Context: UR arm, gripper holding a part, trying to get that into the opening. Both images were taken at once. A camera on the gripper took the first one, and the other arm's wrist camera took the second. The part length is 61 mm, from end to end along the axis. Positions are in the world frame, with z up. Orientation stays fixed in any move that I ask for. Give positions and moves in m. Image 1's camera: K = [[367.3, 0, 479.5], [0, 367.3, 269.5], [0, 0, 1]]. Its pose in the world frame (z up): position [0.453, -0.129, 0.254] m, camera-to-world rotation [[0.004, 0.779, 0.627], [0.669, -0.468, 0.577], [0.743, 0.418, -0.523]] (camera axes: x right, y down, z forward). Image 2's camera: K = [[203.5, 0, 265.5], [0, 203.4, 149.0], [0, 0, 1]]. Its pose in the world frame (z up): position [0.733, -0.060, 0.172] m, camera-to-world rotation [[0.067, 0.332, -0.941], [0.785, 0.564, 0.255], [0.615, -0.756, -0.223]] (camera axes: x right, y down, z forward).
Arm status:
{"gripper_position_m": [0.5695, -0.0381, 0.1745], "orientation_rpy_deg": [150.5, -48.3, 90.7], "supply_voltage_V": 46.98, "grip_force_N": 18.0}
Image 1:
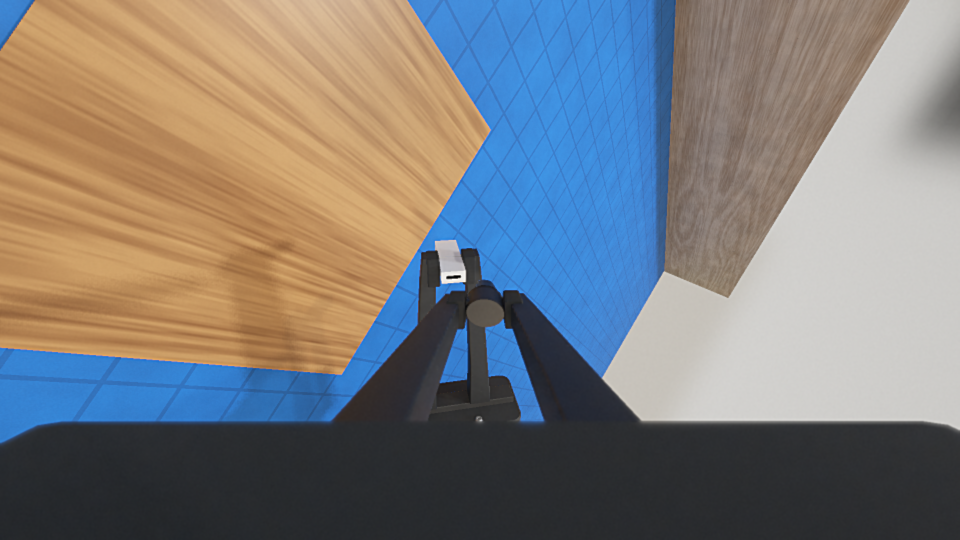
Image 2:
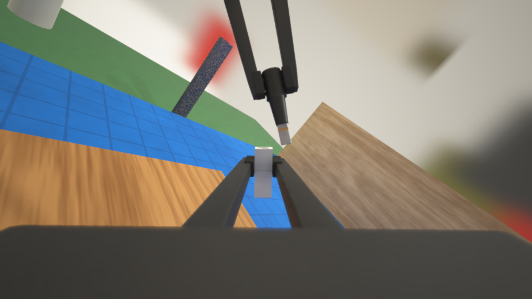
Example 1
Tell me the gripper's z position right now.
0.1745 m
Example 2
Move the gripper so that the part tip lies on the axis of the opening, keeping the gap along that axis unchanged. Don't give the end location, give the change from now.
[-0.0038, -0.0134, -0.0105]
